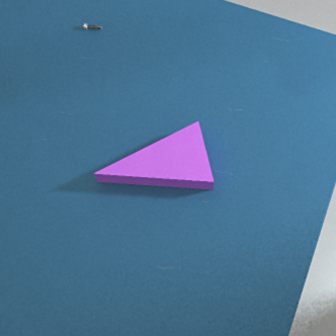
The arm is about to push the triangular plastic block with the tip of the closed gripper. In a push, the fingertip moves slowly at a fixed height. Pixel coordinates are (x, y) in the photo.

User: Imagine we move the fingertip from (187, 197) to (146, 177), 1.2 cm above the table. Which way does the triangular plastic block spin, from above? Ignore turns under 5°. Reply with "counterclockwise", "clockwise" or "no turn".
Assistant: clockwise

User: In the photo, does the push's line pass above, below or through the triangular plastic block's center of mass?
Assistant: Below it

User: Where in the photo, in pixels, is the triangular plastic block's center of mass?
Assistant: (169, 162)
